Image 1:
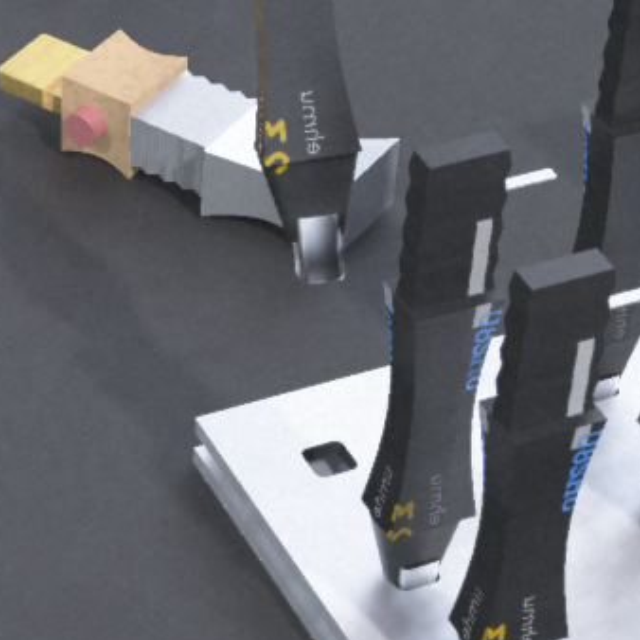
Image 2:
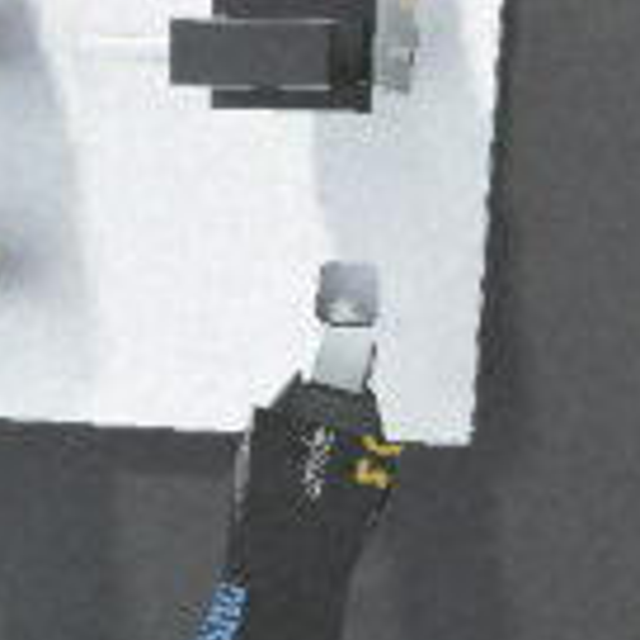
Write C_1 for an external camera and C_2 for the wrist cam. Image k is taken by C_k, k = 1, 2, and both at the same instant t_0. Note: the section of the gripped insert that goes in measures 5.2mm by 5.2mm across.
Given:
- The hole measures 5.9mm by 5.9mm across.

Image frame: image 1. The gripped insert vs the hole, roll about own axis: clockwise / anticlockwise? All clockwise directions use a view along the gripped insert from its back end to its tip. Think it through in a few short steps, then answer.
Across its tip, its midline runs from [298, 279] to [341, 272]
Matched to the hole, that would run from [300, 280] to [340, 271]
So it's rolled about 15° clockwise
Answer: Clockwise
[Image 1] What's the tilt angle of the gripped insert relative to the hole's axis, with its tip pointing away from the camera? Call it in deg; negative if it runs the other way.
-19
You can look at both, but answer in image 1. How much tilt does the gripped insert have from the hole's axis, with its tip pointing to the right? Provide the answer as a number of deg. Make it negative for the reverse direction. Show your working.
Tip at [320, 275]
30 mm back along its center line: [294, 23]
If it were straight, that would be at [338, 60]
The difference has a component of 47.5 px to the left
At about 8.9 px/mm, that's 47.5 / 8.9 = 5.3 mm
Its back end leans asin(5.3 / 30) = 10° that way, so its tip points to the right
Answer: 10
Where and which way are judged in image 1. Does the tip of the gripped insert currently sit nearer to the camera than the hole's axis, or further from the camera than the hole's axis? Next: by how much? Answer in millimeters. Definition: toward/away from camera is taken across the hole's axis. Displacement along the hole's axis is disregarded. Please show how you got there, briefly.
Tip at [320, 275], hole at [329, 459]
Gap along the axis ≈ 28.6 mm
Pushed straight in, it lands at [305, 458]
Its miss has a component of 1.3 px nearer to the camera
Scale that way ≈ 5.26 px/mm
Offset = 1.3 / 5.26 = 0.2 mm
Answer: Nearer, 0.2 mm
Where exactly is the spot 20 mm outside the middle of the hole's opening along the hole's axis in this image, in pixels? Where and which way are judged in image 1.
[341, 333]
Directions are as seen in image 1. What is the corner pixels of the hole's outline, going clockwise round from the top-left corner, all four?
[298, 450], [340, 438], [361, 467], [318, 479]
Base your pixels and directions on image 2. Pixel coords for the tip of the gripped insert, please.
[340, 360]
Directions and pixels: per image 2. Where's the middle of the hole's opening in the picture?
[347, 294]
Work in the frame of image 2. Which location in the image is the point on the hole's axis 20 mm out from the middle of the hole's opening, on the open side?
[320, 326]
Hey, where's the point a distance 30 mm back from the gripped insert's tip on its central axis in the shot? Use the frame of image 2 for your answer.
[283, 590]
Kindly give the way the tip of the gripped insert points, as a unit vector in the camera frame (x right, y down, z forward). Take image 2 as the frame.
[0.18, -0.67, 0.72]
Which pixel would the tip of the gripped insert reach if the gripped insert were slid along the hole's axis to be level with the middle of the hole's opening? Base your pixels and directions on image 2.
[376, 309]
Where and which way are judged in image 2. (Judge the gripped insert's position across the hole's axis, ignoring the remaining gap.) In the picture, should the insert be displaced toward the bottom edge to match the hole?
No
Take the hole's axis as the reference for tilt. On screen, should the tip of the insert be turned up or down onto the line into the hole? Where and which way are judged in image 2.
down
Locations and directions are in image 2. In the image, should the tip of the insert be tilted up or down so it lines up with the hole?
down
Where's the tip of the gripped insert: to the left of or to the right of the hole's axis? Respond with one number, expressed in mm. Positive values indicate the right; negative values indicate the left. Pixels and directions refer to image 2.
2.7
